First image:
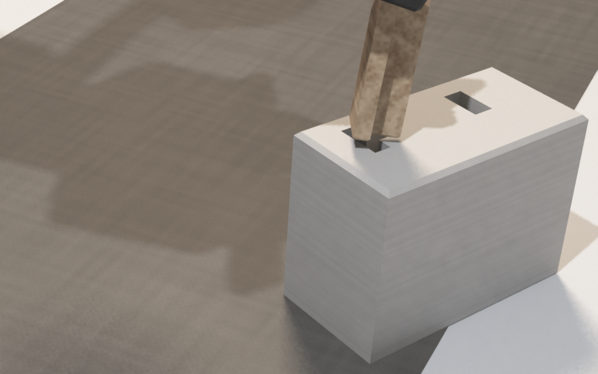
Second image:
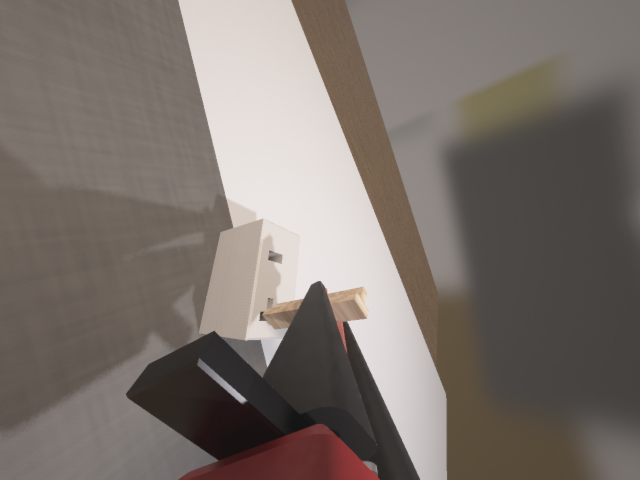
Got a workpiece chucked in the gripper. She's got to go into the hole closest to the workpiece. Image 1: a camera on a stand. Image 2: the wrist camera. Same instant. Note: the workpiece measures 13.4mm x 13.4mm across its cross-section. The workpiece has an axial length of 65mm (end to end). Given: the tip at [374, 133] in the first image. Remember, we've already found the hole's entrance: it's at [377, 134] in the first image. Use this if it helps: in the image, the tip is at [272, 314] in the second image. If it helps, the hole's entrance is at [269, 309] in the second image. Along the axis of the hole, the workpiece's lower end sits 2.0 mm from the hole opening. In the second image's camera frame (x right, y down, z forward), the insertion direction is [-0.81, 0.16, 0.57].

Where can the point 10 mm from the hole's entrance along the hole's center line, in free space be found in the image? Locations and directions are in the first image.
[380, 102]
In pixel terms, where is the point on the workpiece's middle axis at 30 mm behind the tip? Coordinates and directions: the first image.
[396, 29]
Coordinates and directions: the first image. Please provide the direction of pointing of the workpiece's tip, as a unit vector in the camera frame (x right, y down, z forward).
[-0.17, 0.88, 0.44]
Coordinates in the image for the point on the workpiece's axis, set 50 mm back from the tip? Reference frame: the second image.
[338, 303]
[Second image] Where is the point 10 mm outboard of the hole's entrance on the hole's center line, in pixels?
[280, 309]
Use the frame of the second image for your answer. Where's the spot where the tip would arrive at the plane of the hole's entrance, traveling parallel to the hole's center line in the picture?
[270, 313]
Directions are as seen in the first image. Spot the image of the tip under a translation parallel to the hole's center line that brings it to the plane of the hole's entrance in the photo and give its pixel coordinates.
[374, 139]
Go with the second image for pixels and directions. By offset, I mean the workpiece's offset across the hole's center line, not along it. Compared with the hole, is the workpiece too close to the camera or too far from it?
Too far
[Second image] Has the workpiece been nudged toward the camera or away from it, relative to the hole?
Away from it
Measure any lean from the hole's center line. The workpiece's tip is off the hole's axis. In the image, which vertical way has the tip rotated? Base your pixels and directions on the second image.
Down
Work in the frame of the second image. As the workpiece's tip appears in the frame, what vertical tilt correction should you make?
Tip tilted up
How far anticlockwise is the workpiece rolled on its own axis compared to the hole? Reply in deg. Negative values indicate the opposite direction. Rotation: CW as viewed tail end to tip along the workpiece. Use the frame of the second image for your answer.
-38
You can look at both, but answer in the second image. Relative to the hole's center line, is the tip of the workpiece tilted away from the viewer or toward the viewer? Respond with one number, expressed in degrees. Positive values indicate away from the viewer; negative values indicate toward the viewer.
0
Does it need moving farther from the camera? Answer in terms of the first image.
Yes.
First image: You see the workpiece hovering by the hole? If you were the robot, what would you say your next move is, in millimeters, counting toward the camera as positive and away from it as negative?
-3.0 mm
